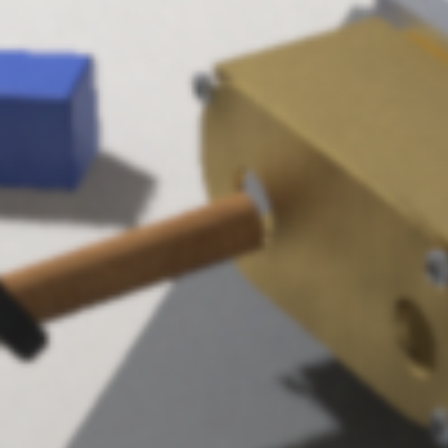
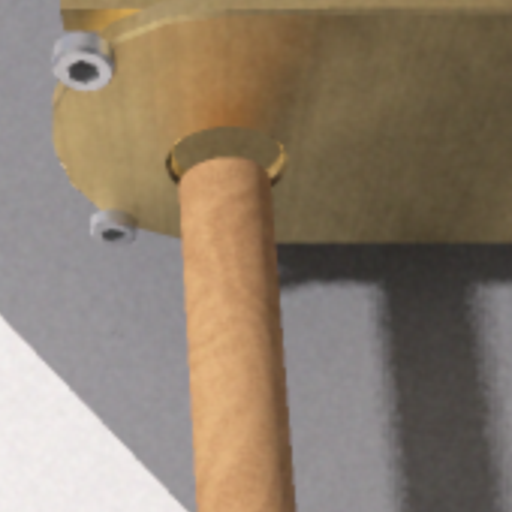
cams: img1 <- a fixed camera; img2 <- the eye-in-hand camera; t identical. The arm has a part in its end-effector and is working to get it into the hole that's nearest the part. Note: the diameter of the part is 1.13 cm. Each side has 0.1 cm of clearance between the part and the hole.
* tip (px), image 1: (249, 221)
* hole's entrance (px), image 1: (251, 205)
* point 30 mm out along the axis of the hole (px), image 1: (107, 249)
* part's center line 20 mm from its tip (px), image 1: (157, 253)
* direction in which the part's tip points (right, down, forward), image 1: [0.89, -0.28, 0.36]
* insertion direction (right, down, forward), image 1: [0.92, -0.25, 0.31]
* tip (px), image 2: (224, 185)
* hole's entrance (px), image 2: (226, 165)
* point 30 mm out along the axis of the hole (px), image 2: (226, 403)
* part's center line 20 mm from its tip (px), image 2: (234, 336)
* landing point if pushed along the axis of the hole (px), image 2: (224, 181)
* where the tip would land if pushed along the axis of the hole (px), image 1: (251, 221)
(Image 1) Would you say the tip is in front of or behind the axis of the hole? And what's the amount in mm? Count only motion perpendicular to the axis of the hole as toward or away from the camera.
1.9 mm behind
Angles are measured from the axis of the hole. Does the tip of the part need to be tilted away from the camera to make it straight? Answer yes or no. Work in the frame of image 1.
no
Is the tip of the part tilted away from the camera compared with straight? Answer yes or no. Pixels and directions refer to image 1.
yes
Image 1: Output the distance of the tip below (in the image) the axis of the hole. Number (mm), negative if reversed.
2.8
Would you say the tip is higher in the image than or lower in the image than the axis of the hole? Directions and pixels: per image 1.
lower
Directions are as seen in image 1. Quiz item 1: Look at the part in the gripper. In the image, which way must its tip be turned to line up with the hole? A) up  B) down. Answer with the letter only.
B
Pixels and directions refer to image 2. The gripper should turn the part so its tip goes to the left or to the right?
So the tip goes to the right.
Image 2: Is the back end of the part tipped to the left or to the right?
right
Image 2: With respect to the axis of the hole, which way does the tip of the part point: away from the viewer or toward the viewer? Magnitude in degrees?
0°
